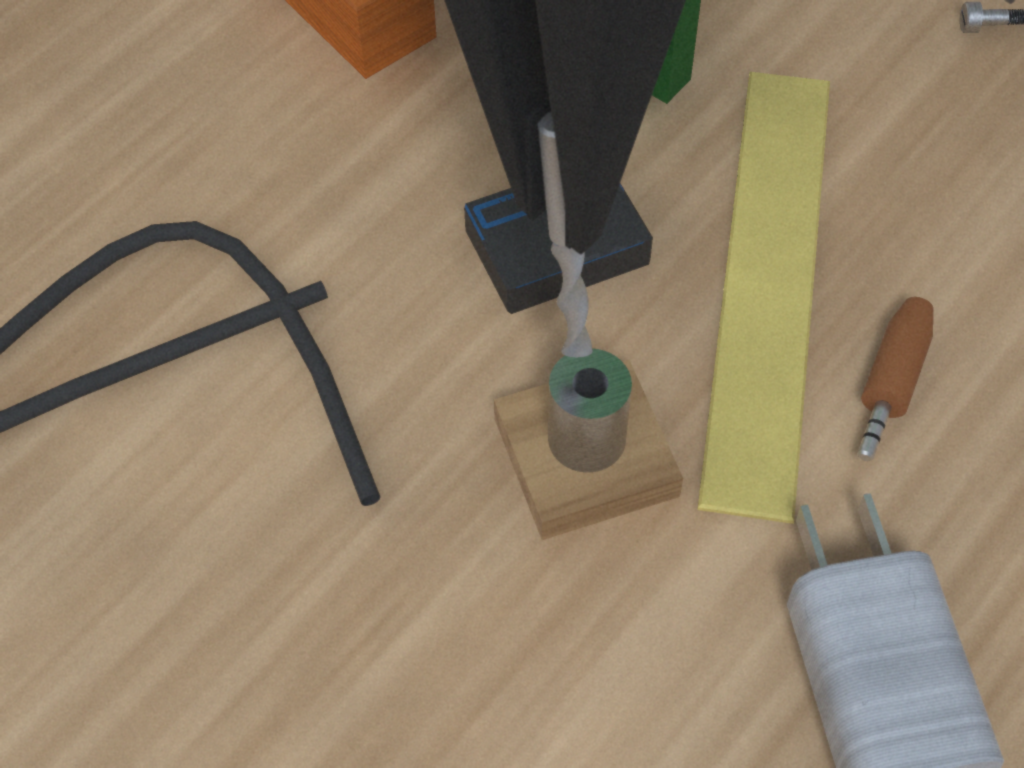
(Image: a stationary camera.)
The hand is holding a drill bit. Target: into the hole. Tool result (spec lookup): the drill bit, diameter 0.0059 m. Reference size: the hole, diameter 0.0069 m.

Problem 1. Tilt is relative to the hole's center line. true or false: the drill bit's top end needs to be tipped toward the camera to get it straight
true
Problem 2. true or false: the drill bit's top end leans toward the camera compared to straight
false
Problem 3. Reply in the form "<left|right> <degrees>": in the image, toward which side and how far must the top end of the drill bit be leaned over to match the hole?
right 5
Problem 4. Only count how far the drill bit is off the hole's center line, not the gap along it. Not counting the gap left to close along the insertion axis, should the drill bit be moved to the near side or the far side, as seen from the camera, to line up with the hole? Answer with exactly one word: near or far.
near
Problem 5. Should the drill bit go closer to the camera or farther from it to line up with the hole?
Closer
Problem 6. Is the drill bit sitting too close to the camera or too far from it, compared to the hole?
Too far
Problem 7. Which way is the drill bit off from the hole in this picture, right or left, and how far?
Left, 2.9 mm
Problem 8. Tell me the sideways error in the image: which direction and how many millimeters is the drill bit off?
Left, 2.9 mm
